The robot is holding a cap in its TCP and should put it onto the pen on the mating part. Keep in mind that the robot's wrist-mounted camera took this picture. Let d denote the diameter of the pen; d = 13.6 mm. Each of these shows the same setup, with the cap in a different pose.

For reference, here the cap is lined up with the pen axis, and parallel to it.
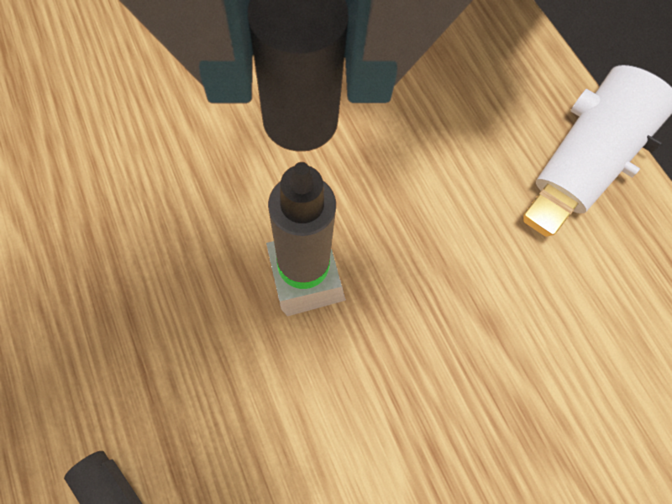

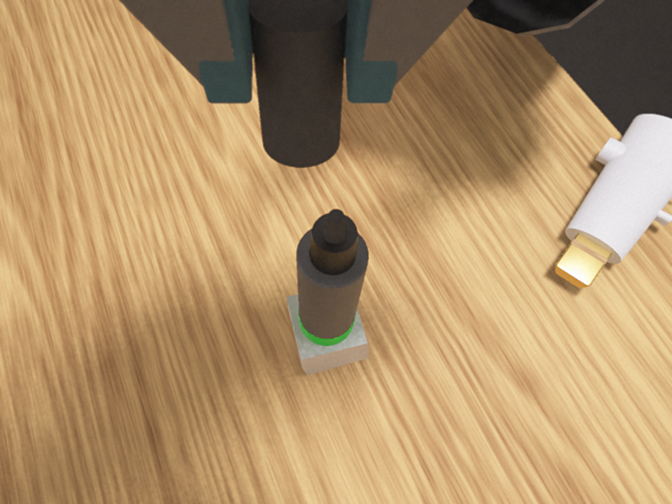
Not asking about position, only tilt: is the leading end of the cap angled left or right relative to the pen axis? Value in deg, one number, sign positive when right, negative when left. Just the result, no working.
1
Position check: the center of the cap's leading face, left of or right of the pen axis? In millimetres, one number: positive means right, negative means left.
-8.8
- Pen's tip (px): (336, 215)
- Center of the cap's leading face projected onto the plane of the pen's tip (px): (302, 188)
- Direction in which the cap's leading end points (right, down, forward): [-0.04, 0.58, 0.81]

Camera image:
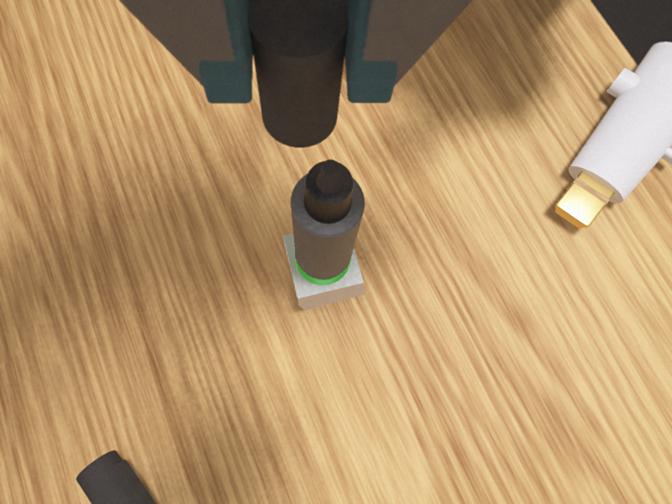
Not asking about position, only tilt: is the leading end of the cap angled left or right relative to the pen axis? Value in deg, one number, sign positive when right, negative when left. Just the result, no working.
-1
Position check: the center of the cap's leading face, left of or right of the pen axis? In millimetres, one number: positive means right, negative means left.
-7.5
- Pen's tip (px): (330, 166)
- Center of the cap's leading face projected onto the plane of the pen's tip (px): (300, 136)
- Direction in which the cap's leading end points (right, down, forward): [-0.06, 0.29, 0.96]

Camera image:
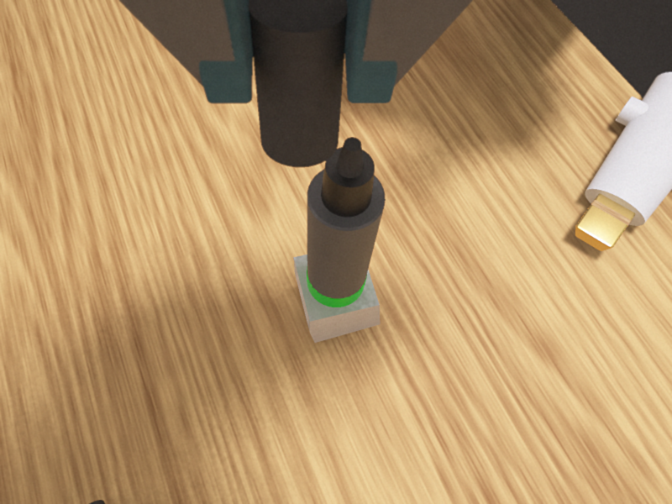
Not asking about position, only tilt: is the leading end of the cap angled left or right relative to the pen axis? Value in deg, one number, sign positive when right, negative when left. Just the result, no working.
0
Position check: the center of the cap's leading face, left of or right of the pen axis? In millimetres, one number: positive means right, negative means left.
-11.9
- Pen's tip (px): (352, 144)
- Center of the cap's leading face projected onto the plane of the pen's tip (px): (300, 148)
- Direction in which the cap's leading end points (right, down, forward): [-0.05, 0.58, 0.82]
